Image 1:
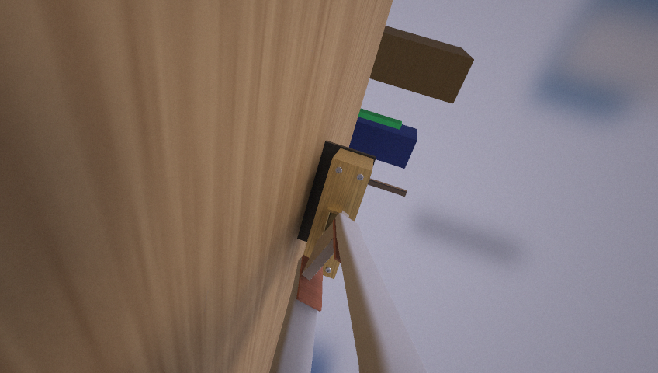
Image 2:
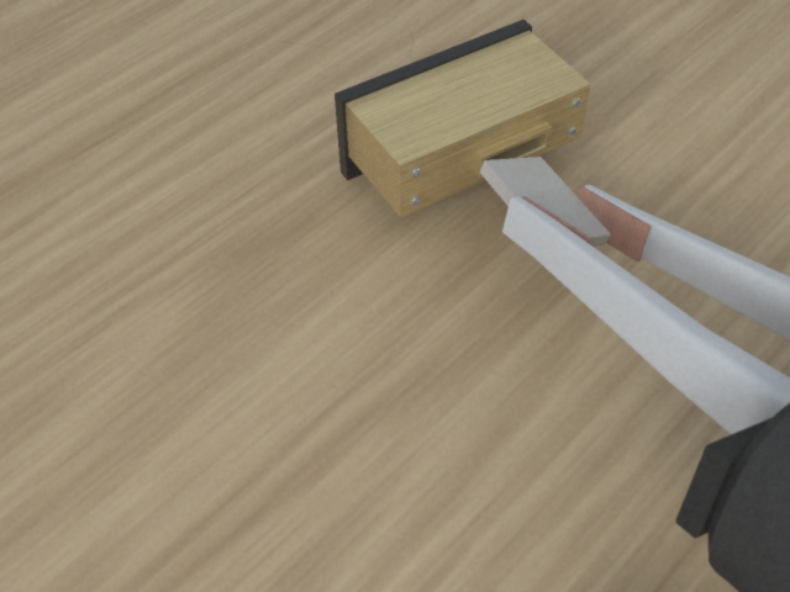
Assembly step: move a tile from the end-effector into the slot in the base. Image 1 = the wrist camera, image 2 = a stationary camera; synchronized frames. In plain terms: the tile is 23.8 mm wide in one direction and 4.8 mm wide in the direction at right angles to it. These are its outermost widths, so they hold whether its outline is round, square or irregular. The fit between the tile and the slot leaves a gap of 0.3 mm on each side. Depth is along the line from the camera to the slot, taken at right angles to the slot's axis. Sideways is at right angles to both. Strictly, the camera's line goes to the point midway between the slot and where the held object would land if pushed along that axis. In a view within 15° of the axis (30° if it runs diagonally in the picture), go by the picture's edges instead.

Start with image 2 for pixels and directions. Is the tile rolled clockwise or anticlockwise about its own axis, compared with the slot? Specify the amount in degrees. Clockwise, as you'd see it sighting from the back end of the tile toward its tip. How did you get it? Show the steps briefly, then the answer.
Across its tip, its midline runs from (507, 169) to (512, 158)
Matched to the slot, that would run from (509, 169) to (510, 158)
So it's rolled about 21° clockwise
So: 21° clockwise
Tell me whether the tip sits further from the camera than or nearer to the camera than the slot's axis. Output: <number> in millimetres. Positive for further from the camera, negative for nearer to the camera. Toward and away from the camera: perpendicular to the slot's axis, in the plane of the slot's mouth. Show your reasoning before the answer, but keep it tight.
Image 2: tip at (510, 163), slot at (516, 153)
Image 1: tip at (333, 227), slot at (328, 232)
Let g be the gap along the axis, d the offset away from image 2's camera, and s the offset to the right in image 2
s ≈ -4.0 mm
In image 2 it looks 1.0 mm out along the axis: 0.82 g + 0.57 d = 1.0
In image 1 it looks 1.6 mm across the axis (right is positive): -0.79 d + 0.61 s = 1.6
Solving: g = 4.8 mm, d = -5.1 mm
So: -5.1
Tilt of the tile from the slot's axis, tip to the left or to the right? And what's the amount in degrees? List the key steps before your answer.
Tip at (510, 163)
20 mm back along its center line: (543, 202)
If it were straight, that would be at (546, 200)
The difference has a component of 3.1 px to the left
At about 3.19 px/mm, that's 3.1 / 3.19 = 1.0 mm
Its back end leans asin(1.0 / 20) = 3° that way, so its tip points to the right
So: 3° right
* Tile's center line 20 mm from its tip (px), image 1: (327, 241)
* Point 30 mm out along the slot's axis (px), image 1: (318, 257)
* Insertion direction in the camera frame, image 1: [0.17, -0.28, 0.95]
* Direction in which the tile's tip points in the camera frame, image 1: [0.15, -0.23, 0.96]
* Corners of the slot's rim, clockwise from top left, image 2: (486, 160), (547, 133), (545, 145), (485, 172)
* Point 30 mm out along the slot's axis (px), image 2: (571, 207)
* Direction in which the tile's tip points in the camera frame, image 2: [-0.47, -0.68, 0.56]
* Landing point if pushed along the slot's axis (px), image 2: (501, 155)
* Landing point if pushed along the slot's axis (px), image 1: (334, 224)
